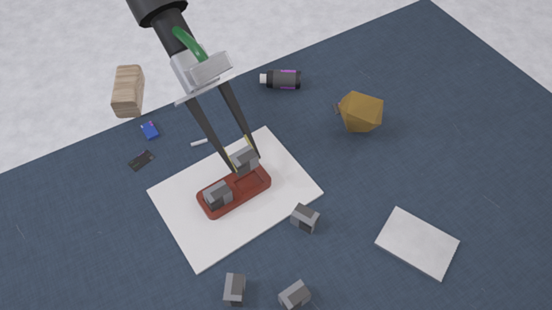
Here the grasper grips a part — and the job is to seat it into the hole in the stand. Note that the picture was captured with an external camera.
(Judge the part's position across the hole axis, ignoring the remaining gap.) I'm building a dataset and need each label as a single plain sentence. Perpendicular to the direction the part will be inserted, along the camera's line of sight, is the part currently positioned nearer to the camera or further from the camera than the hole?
It is positioned further from the camera.
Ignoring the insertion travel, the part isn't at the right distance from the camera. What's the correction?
Bring it closer to the camera.
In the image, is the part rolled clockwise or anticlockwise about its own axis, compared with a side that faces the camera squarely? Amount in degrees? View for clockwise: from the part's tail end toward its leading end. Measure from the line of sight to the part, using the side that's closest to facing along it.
Anticlockwise, 26°
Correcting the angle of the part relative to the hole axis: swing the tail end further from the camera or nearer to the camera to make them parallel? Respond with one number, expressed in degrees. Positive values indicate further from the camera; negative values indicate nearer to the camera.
0
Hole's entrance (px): (248,181)
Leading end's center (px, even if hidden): (244,166)
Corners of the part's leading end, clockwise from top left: (231,166), (250,155), (258,165), (239,177)
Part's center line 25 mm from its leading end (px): (243,156)
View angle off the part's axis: 33°
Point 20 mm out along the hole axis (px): (248,174)
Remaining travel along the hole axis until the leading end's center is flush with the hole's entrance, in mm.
Hard to tell at this size: probably 0 to 47 mm. A closer look would settle it.
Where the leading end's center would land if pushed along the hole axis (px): (246,177)
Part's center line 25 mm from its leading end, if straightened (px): (243,156)
